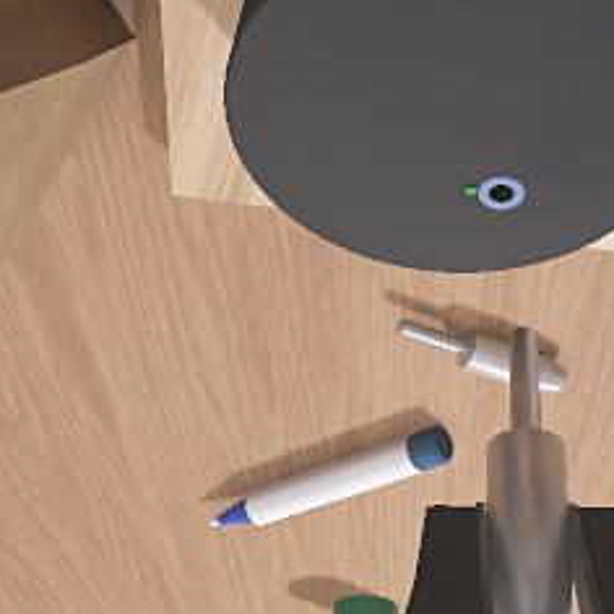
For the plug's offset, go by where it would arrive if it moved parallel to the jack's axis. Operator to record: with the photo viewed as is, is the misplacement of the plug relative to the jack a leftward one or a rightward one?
Rightward

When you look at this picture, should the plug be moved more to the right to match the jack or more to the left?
left

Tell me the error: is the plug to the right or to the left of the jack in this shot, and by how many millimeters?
To the right, 3 millimeters

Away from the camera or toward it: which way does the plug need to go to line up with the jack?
away

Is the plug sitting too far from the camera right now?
No
